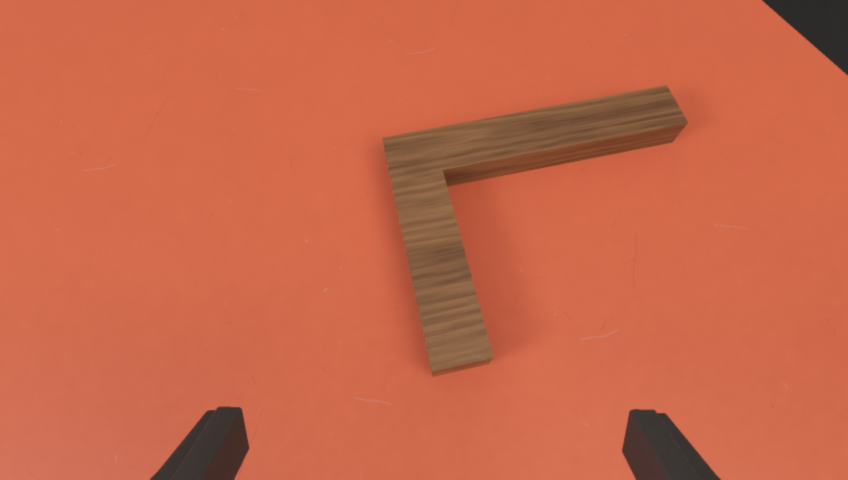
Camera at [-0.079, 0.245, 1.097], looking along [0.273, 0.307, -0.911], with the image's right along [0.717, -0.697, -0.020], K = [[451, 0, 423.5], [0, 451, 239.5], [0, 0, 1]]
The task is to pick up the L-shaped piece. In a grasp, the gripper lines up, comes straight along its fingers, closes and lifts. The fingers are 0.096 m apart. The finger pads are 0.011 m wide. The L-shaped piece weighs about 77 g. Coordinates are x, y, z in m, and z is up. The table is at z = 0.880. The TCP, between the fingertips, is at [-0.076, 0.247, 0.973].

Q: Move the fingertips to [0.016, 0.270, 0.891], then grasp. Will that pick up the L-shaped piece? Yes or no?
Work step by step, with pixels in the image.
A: Open fingertips: [437, 254] and [633, 254]
Their height above the table: 0.011 m
Way in: a finger hits the L-shaped piece at [425, 281].
Answer: No

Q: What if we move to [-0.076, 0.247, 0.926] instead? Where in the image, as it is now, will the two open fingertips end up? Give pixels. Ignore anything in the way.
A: [296, 431] and [572, 434]

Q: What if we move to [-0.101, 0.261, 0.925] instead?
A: [217, 453] and [494, 455]

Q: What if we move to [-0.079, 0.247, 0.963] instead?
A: [251, 437] and [604, 440]

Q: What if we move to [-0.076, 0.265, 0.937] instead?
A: [256, 390] and [539, 391]
